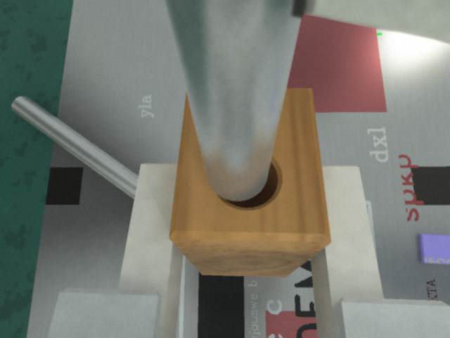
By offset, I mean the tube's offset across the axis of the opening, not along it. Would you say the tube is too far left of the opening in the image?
Yes
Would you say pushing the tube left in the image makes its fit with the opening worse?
Yes
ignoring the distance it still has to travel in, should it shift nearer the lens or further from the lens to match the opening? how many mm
nearer the lens, 0.9 mm
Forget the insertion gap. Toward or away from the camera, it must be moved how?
Toward the camera
